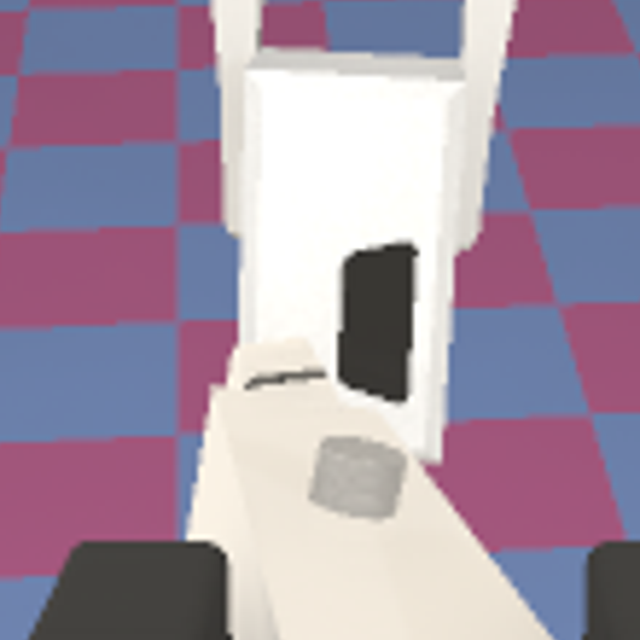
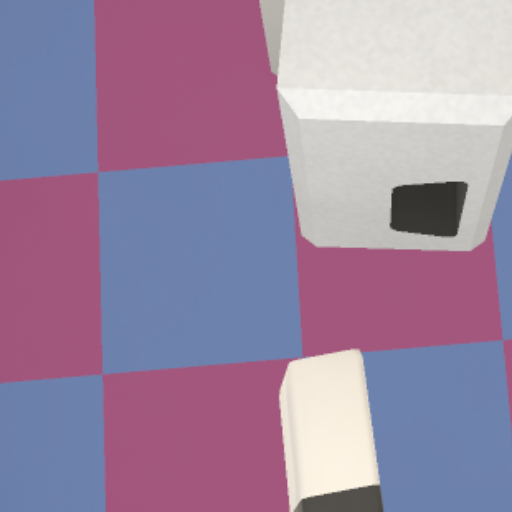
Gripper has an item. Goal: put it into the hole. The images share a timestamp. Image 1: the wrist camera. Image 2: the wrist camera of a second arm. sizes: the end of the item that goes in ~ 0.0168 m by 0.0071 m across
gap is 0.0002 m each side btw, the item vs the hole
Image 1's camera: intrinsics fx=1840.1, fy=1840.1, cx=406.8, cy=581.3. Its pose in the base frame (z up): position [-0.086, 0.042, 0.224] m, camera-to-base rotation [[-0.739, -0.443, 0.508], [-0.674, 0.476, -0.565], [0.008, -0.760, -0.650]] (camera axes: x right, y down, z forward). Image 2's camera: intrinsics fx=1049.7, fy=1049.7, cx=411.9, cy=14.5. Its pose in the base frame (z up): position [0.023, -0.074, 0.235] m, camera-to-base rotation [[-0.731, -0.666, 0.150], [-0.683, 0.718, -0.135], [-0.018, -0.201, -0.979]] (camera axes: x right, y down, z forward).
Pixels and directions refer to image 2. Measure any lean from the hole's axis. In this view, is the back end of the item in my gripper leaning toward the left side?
No

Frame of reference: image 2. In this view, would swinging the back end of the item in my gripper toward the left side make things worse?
No

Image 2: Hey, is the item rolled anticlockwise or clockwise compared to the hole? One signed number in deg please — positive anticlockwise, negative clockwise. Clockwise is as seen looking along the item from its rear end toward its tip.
-9

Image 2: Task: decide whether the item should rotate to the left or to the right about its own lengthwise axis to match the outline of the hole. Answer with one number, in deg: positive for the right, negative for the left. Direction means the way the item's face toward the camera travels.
-9

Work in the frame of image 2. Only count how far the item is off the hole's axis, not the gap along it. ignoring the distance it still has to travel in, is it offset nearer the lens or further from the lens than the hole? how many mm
further from the lens, 6.0 mm

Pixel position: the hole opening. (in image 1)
[376, 322]

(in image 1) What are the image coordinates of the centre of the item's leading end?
[257, 415]

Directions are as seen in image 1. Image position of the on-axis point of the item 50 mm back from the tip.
[333, 614]

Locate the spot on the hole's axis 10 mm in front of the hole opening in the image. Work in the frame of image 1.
[374, 346]

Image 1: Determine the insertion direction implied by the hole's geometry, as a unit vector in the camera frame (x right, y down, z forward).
[0.00, -0.37, 0.93]

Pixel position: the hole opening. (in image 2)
[426, 210]

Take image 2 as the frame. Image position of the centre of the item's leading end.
[317, 372]

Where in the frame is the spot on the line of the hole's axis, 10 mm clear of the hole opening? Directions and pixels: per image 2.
[425, 304]

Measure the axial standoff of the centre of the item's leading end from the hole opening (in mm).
15.8 mm

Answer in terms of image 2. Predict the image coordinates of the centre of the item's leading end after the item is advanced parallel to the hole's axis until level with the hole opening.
[326, 225]

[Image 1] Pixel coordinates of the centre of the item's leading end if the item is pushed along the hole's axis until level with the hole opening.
[269, 371]
